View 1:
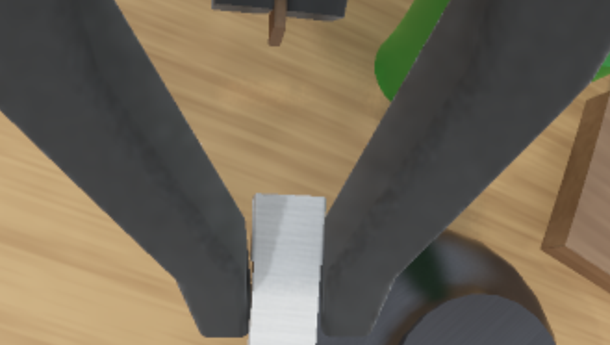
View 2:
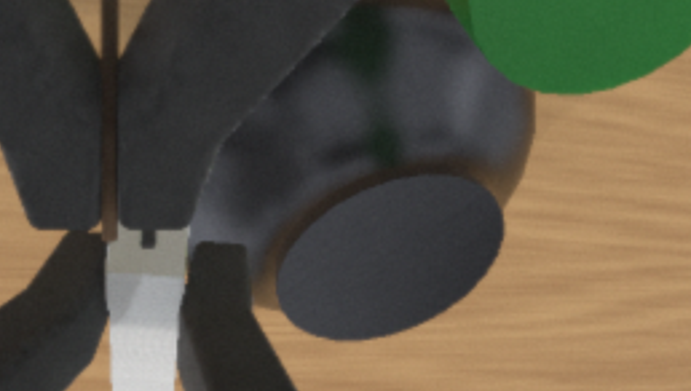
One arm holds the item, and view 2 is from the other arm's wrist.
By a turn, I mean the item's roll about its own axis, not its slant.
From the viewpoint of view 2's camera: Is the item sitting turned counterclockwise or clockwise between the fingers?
Counterclockwise
